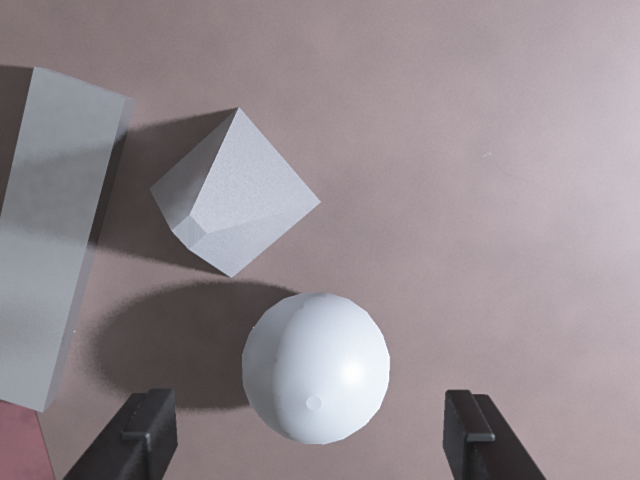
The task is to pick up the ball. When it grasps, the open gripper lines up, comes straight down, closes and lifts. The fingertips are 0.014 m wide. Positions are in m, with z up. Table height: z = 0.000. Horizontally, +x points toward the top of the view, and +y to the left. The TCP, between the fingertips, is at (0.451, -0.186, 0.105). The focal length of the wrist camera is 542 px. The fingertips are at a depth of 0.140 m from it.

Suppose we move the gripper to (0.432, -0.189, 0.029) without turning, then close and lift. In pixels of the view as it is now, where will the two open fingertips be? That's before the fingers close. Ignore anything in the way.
(237, 359) and (408, 360)

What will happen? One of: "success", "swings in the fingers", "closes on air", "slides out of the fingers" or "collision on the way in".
success

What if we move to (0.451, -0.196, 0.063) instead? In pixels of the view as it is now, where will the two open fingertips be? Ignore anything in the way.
(241, 350) and (447, 351)

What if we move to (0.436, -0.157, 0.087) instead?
(101, 428) and (332, 429)
